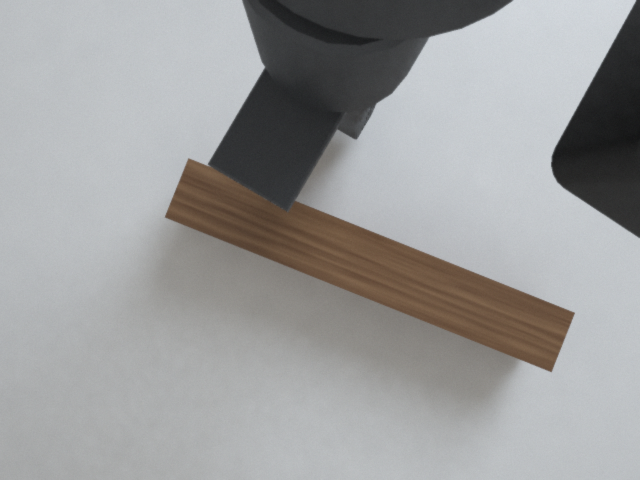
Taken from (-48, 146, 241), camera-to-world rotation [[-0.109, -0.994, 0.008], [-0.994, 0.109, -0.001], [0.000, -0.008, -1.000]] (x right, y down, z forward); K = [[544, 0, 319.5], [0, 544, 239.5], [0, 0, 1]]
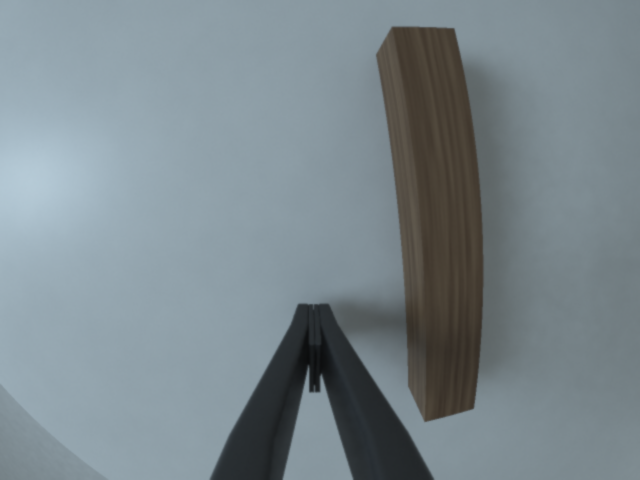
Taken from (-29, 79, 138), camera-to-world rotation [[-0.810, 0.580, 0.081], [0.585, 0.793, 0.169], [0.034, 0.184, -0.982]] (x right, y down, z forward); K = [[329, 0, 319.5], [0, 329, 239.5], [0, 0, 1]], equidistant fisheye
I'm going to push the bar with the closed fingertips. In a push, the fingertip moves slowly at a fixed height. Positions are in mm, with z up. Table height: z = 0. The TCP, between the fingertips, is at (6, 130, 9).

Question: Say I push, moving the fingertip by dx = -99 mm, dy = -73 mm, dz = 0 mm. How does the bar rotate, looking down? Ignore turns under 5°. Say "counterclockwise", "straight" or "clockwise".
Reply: clockwise

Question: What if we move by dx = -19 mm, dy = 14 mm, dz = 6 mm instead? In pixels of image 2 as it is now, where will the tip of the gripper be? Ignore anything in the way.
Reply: (369, 330)

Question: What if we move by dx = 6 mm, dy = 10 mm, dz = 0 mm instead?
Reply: (317, 348)
